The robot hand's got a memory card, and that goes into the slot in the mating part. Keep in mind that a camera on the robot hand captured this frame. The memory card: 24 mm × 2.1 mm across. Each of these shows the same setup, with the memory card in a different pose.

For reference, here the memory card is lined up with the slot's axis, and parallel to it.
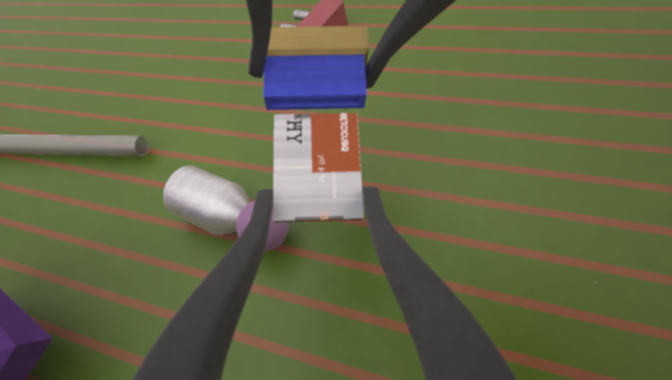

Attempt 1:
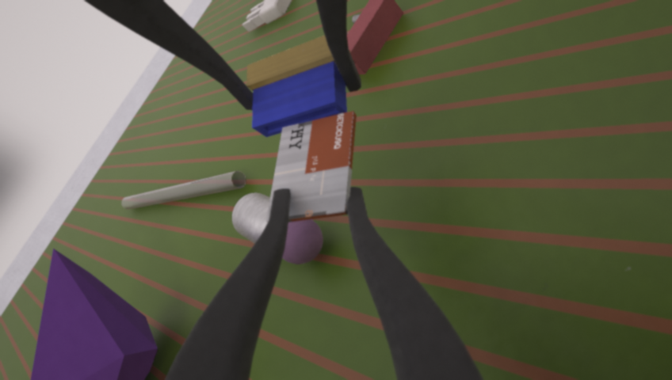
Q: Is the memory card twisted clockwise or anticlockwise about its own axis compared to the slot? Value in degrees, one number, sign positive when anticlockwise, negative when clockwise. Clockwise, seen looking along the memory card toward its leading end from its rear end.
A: -1

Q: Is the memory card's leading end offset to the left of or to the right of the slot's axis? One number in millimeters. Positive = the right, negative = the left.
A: 6.0

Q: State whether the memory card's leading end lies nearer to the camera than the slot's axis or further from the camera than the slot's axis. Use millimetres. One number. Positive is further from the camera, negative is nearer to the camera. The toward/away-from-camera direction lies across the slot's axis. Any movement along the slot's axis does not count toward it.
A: -4.1
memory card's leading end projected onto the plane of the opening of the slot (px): [318, 113]

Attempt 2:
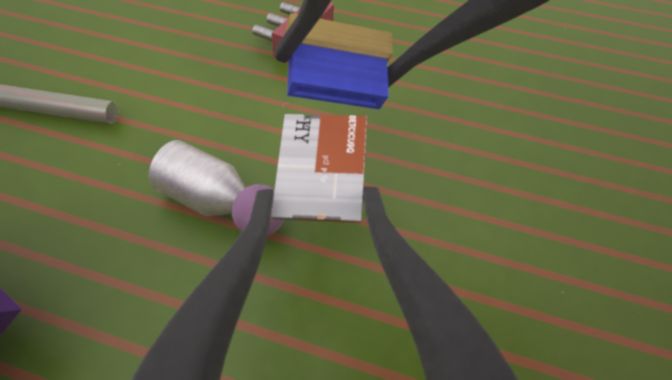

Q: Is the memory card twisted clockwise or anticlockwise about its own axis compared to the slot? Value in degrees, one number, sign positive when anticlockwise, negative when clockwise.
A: 21

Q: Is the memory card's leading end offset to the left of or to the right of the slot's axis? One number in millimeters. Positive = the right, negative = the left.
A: -3.6

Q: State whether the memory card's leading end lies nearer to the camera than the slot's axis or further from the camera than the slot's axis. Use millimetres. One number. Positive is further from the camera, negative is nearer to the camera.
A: -1.0
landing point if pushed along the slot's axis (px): [326, 94]
